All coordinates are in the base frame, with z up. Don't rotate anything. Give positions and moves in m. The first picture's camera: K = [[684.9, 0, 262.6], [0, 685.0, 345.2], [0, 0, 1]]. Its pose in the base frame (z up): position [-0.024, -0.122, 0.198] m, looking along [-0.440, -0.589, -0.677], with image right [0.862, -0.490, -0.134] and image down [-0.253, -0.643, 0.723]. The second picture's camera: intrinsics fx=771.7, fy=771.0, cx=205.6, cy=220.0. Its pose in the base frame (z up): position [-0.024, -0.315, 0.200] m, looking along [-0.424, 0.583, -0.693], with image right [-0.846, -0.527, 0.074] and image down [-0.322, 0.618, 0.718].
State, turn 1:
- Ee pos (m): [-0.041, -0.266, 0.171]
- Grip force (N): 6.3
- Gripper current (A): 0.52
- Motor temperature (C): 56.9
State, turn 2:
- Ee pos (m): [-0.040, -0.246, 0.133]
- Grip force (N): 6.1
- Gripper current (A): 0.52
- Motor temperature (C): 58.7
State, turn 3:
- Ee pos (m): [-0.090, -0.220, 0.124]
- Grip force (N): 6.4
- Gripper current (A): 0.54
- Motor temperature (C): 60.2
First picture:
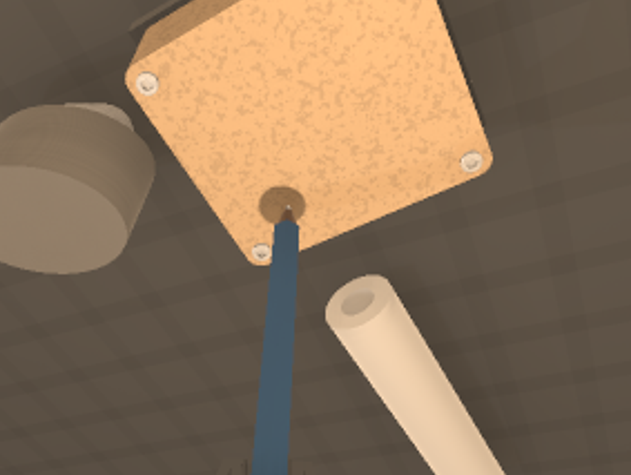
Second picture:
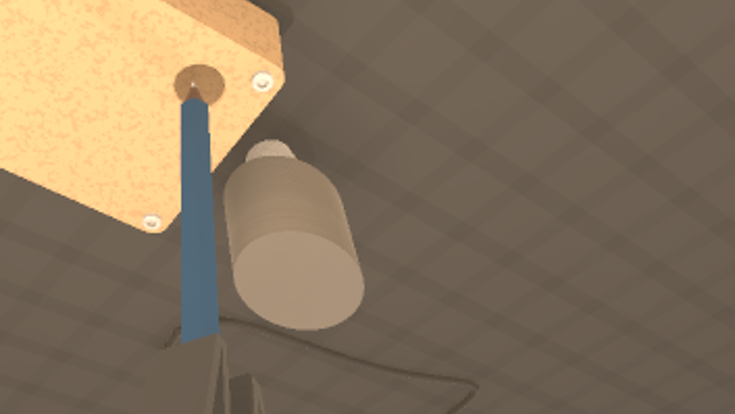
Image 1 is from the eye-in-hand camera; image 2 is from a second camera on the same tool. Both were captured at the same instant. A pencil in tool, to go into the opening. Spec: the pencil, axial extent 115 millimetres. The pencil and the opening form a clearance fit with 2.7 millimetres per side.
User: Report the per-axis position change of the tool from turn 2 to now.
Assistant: [-0.050, 0.026, -0.009]

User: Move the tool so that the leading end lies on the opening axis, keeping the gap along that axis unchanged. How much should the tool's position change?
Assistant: [-0.002, 0.000, 0.000]
